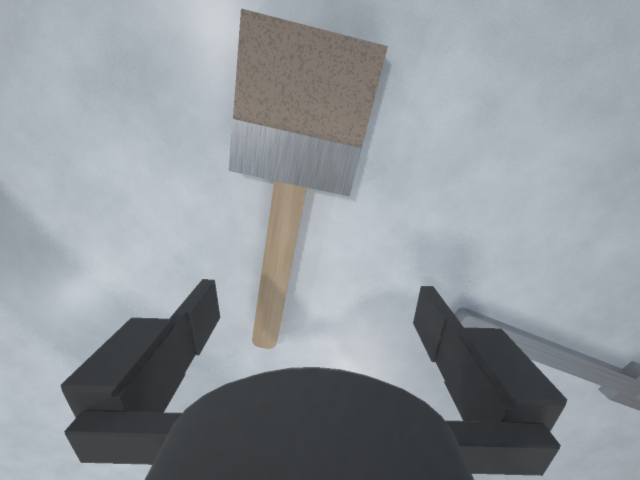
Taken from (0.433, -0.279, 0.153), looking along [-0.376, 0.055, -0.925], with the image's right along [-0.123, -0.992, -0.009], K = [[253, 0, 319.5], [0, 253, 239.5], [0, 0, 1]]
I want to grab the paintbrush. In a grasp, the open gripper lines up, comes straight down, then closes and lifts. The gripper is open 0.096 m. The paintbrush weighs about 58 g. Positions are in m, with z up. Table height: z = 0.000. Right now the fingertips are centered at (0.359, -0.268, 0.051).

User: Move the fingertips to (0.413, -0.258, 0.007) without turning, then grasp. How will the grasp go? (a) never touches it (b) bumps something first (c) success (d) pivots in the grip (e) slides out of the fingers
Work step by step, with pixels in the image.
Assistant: Open fingertips: (204, 176) and (373, 181)
Their height above the table: 0.007 m
Way in: clear.
The fingers overlap it by 0.006 m from their tips.
Width at the pads: 0.069 m
Once gripped, the pads press on it about 5° from head-on.
Weight: about 58 g
Center of mass: (292, 178), 0.004 m horizontally from the middle of where it's gripped
The pads can hold that.
Answer: c

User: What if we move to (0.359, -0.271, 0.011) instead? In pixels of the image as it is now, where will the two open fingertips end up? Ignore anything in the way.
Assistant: (246, 260) and (398, 265)

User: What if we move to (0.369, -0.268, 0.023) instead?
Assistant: (232, 255) and (399, 260)

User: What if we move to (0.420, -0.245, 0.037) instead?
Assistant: (145, 173) and (357, 180)

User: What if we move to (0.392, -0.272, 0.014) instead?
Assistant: (234, 212) and (402, 217)

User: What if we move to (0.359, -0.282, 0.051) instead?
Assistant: (246, 296) and (445, 302)

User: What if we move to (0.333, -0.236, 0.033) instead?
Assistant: (191, 322) and (351, 327)

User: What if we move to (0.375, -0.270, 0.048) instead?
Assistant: (217, 266) and (420, 272)
